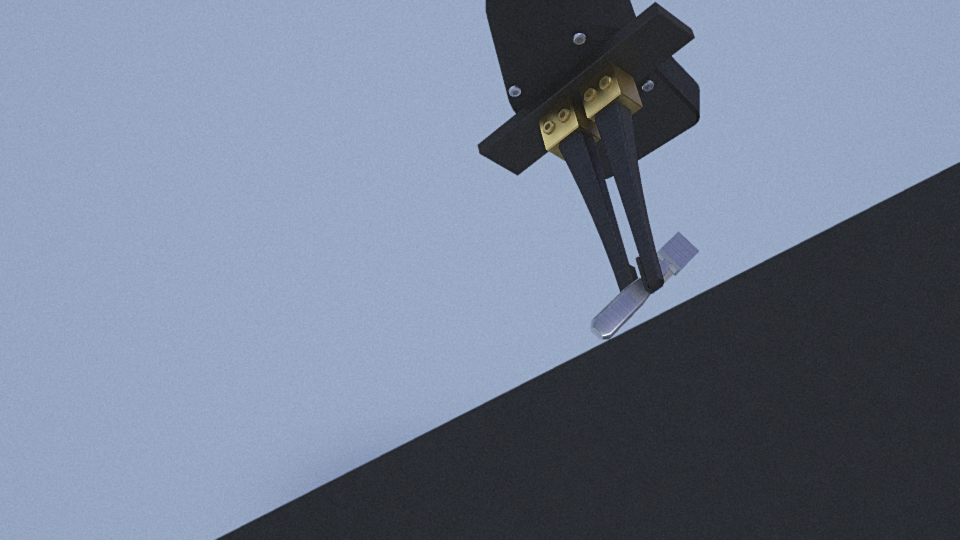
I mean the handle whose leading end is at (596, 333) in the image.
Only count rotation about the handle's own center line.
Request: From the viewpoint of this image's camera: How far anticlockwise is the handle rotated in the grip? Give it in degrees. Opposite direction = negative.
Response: 10

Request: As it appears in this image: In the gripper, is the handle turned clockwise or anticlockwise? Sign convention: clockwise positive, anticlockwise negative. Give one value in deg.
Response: -10

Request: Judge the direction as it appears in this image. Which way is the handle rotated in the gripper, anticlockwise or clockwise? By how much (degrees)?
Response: Anticlockwise, 10 degrees

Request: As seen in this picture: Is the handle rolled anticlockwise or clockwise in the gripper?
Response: Anticlockwise
